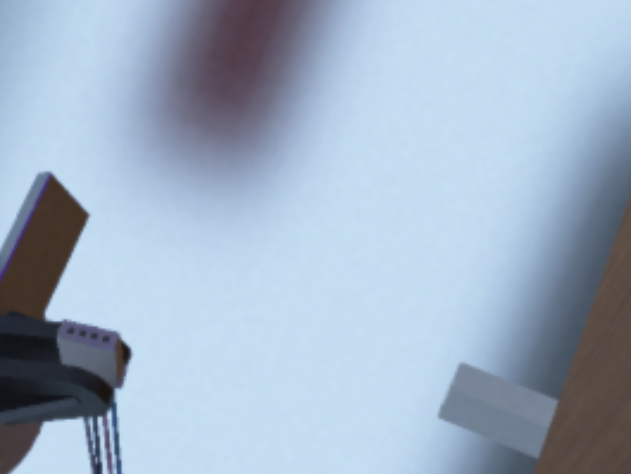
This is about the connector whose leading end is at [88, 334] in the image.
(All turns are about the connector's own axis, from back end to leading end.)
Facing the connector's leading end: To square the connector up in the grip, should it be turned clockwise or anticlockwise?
Clockwise
